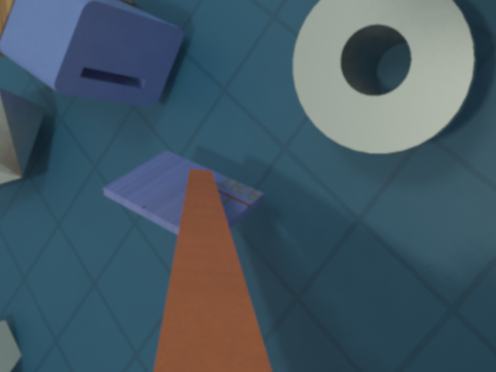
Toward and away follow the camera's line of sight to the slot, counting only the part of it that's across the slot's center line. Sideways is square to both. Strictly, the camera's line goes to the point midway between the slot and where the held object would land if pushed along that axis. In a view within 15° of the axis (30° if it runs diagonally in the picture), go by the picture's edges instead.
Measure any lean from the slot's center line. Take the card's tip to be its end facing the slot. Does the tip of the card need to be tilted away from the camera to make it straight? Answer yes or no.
yes

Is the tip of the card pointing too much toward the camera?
Yes

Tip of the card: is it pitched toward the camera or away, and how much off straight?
Toward, 3°

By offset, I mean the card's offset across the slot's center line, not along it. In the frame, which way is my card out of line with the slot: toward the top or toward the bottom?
bottom

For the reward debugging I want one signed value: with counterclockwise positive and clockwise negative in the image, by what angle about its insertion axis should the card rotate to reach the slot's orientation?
-24°

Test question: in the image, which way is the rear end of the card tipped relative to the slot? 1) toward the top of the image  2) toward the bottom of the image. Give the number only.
1

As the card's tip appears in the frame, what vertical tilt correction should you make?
Tip tilted up
